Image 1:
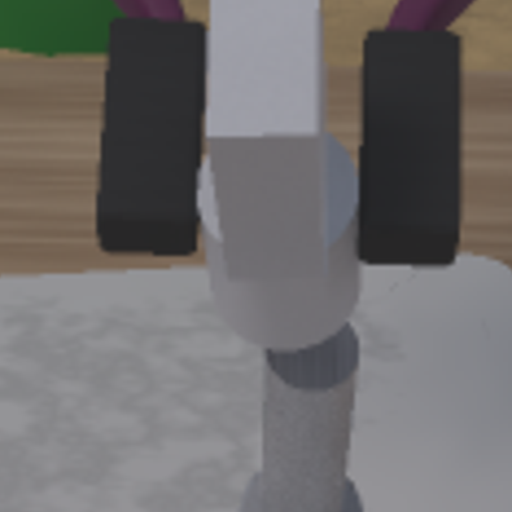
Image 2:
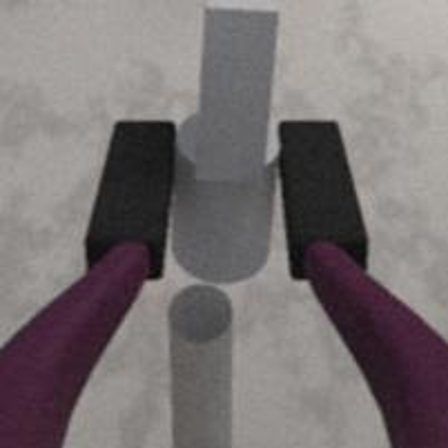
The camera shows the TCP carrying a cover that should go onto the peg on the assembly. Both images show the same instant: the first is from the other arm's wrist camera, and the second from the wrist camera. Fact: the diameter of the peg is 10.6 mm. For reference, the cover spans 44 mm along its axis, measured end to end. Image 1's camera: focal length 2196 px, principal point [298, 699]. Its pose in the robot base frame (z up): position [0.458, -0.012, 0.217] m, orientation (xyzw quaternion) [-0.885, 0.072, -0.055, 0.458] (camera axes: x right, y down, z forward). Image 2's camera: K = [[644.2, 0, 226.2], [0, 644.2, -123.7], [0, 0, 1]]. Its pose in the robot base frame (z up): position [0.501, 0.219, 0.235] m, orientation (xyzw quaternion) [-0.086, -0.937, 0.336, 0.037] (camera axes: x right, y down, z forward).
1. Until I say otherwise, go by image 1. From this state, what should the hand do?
Swing the cover's back end 4° right and 3° away from the camera, pivoting on its leading end. Move the cover 3.3 mm right. Then push it straight on.
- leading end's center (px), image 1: [286, 283]
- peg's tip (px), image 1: [312, 348]
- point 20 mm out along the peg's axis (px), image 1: [319, 252]
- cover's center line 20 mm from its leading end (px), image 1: [277, 184]
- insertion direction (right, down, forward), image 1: [-0.03, 0.34, 0.94]
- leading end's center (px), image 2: [220, 243]
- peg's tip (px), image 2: [200, 311]
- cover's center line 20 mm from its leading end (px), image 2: [228, 131]
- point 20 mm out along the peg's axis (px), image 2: [198, 211]
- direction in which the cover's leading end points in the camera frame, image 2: [-0.07, 0.97, 0.22]
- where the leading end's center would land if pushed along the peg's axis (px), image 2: [220, 311]
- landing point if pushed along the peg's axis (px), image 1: [283, 348]
